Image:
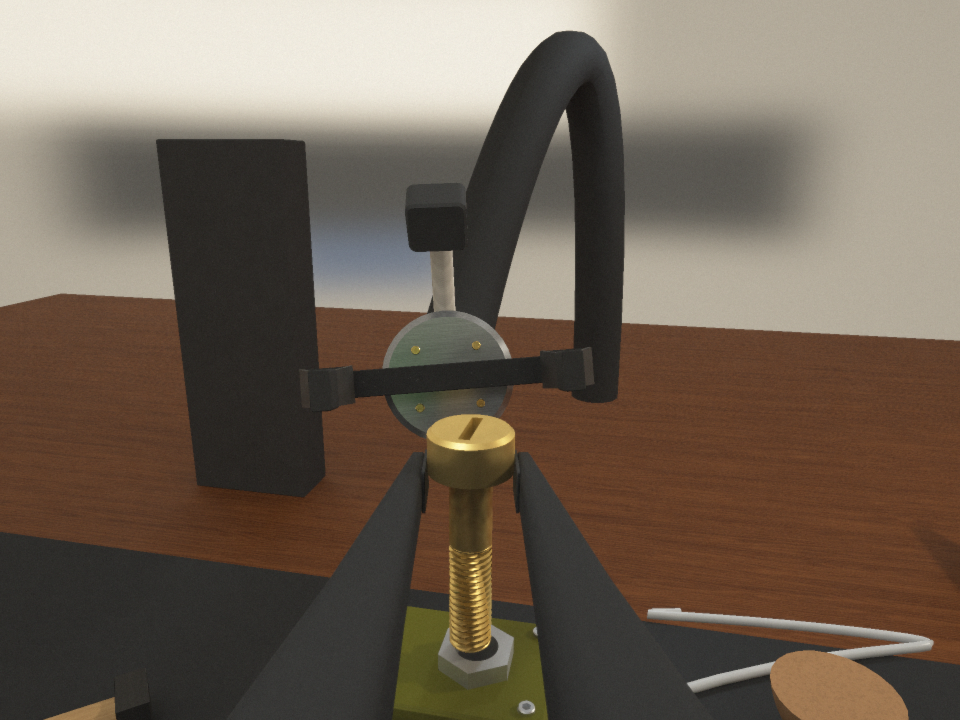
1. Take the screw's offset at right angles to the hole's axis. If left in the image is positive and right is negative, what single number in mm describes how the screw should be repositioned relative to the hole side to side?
-1.8 mm

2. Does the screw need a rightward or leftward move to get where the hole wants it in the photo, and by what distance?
Rightward, 1.8 mm
